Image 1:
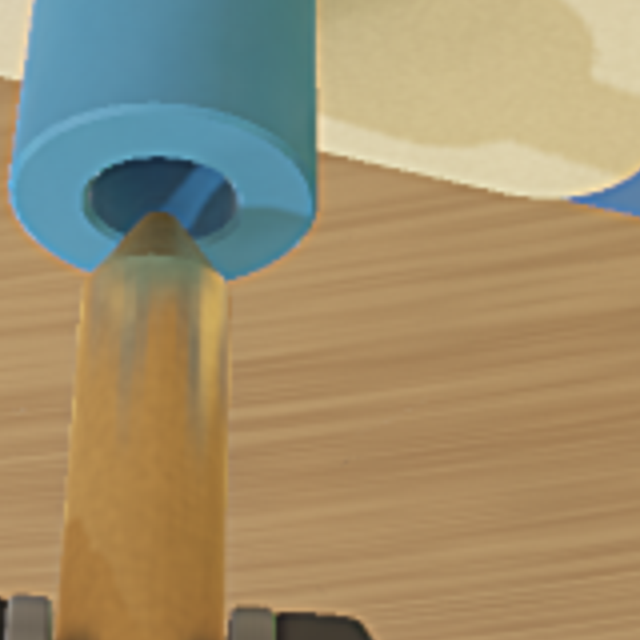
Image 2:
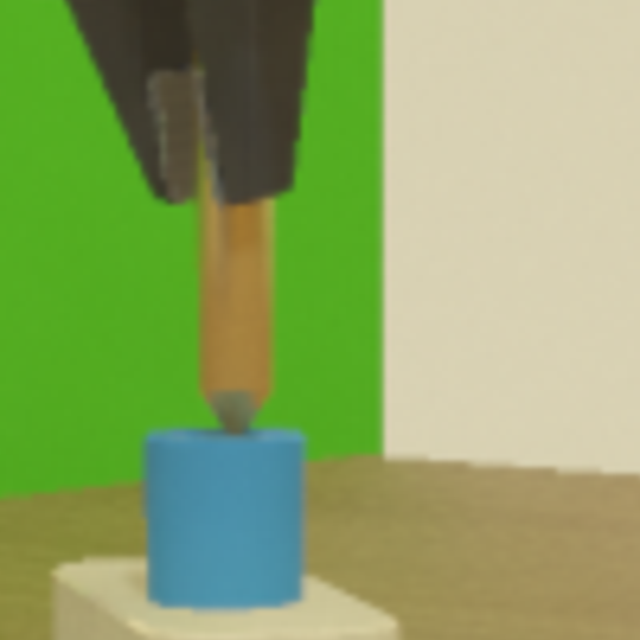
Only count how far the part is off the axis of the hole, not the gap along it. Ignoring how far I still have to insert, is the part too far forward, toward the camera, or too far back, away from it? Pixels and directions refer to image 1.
It's too far back.
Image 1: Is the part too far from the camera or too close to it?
Too far from the camera, by 1.5 mm.
